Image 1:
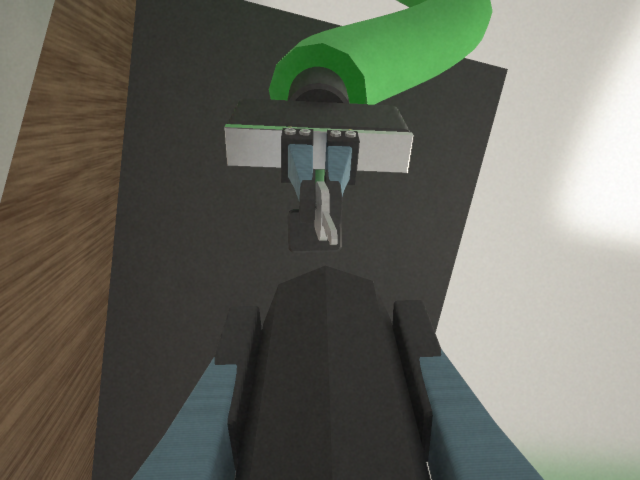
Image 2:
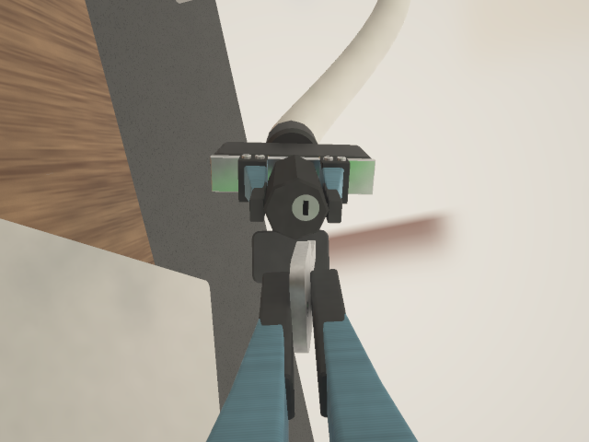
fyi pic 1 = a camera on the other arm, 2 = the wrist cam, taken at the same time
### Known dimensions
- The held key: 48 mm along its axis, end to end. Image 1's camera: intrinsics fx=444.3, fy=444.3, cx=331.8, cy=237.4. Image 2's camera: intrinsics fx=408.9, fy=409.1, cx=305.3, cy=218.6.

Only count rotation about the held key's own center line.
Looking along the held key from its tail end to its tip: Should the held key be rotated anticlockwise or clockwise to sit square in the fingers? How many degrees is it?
0°
